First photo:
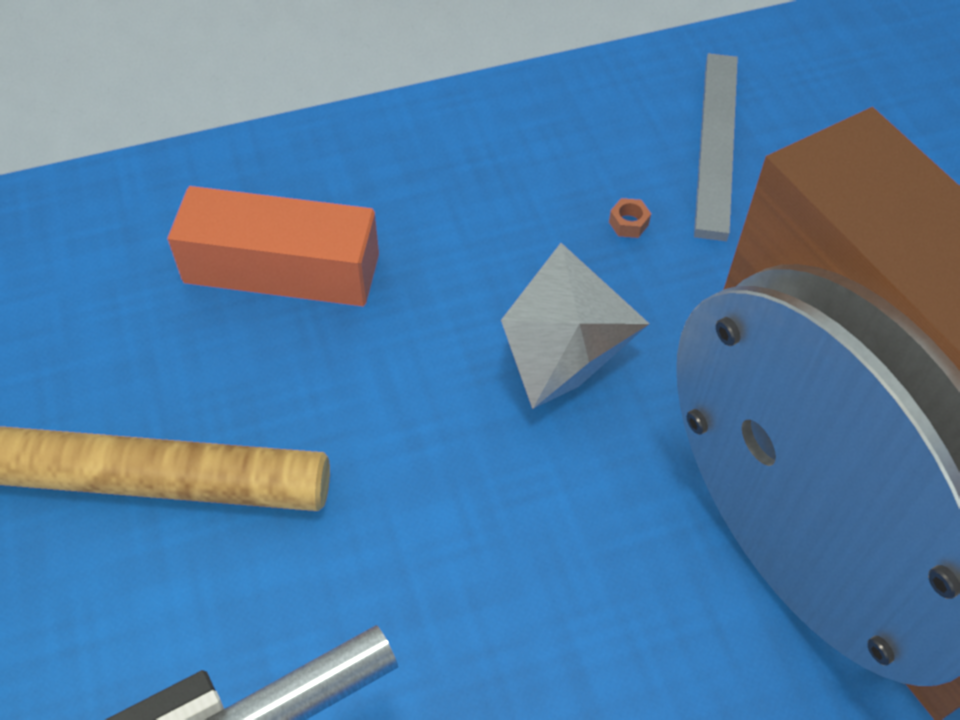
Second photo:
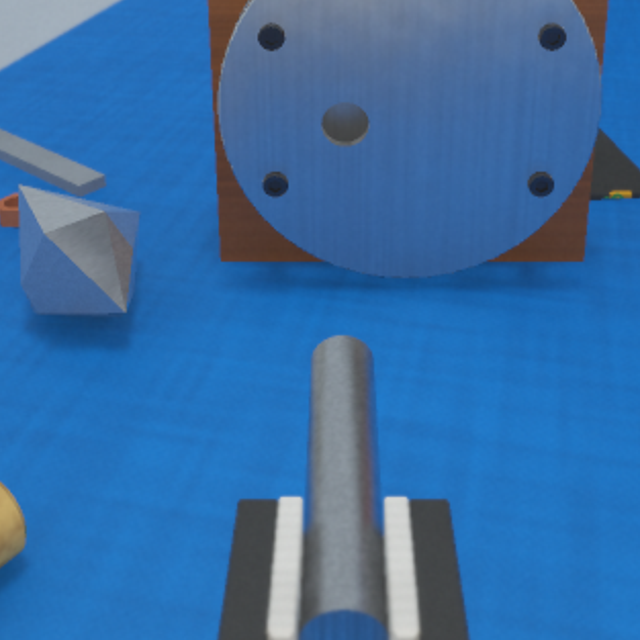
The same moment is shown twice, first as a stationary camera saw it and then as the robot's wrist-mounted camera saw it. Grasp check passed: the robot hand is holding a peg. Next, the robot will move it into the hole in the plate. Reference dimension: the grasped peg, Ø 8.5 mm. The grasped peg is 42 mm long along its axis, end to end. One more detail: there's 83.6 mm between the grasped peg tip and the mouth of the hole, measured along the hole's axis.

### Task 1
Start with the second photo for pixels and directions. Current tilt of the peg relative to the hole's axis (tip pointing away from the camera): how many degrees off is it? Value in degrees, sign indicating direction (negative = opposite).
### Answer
0
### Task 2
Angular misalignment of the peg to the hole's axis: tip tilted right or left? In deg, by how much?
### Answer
0°
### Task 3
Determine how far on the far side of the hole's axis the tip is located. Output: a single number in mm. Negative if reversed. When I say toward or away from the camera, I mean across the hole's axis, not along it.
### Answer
+0.3
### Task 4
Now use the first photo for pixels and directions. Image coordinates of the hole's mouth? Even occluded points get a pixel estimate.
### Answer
(758, 442)
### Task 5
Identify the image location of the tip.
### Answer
(387, 646)
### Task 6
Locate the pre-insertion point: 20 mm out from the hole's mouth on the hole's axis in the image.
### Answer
(677, 487)
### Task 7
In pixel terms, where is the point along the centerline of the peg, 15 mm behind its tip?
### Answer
(311, 688)
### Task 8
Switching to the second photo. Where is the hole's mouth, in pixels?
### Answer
(345, 124)
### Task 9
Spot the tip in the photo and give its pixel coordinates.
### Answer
(342, 362)
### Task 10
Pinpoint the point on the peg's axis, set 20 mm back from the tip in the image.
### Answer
(343, 469)
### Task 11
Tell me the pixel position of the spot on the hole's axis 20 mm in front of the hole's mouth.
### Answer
(345, 163)
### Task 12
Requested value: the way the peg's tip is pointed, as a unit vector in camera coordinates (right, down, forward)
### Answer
[0.00, -0.33, 0.94]
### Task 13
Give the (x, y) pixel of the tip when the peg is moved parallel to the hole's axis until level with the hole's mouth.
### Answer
(342, 125)
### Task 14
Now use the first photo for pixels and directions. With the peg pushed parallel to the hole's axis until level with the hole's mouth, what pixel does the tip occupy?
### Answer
(756, 441)
